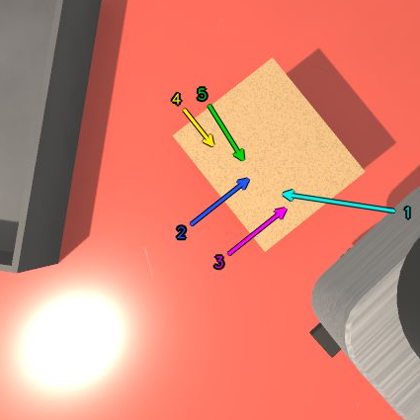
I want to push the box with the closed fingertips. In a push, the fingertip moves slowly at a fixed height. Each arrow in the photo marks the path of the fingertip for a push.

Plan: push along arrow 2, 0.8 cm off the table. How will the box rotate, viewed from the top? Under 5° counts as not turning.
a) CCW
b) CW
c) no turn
c
